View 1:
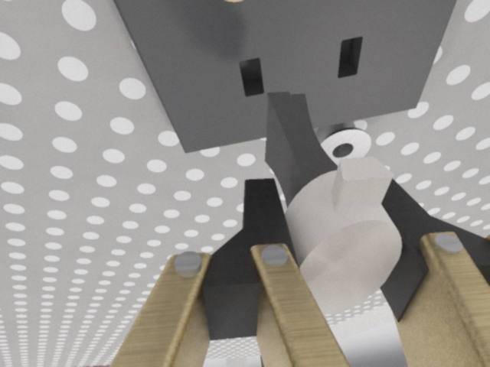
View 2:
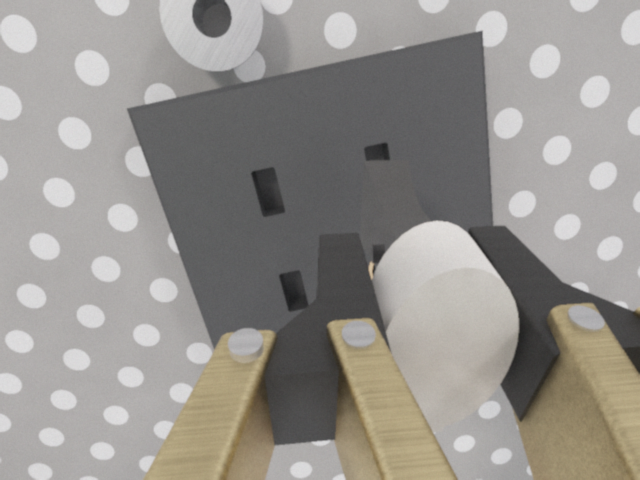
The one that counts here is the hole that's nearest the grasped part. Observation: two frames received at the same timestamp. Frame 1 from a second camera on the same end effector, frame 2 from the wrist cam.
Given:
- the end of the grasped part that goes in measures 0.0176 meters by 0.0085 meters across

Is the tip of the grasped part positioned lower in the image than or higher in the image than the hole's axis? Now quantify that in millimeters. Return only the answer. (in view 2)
lower, 2 mm
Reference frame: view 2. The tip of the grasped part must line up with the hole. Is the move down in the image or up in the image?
up
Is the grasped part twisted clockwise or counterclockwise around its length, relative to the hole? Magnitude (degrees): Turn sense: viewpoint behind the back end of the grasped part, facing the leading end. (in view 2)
clockwise, 11°
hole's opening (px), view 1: (252, 78)
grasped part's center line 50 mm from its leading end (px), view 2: (414, 281)
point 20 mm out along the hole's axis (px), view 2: (390, 179)
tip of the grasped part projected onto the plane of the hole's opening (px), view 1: (265, 74)
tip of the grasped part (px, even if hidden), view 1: (276, 112)
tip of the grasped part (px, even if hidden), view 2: (376, 187)
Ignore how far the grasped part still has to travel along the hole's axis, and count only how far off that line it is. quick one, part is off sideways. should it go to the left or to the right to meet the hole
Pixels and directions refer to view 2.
to the right
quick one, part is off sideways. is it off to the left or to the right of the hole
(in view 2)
to the left
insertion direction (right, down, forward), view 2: [-0.06, -0.35, 0.94]
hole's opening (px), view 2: (379, 168)
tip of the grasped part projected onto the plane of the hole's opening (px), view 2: (363, 173)
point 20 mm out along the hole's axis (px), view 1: (258, 107)
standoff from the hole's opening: 25 mm
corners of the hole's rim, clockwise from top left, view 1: (238, 61), (259, 57), (264, 93), (245, 97)
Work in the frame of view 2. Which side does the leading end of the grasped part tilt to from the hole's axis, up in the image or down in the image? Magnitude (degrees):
up, 11°
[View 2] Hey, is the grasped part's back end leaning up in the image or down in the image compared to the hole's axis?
down
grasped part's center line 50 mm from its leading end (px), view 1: (314, 205)
